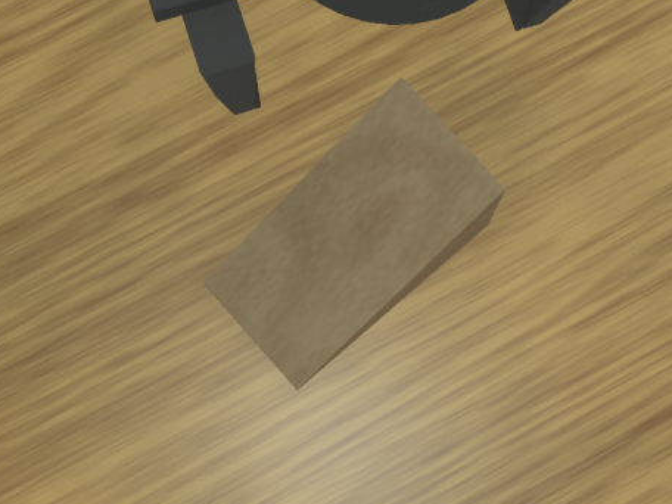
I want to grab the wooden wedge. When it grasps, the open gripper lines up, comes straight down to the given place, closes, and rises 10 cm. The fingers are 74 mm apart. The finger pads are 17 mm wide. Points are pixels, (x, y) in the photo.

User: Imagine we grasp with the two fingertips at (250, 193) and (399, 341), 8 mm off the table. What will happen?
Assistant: It's held firmly, and lifts cleanly.
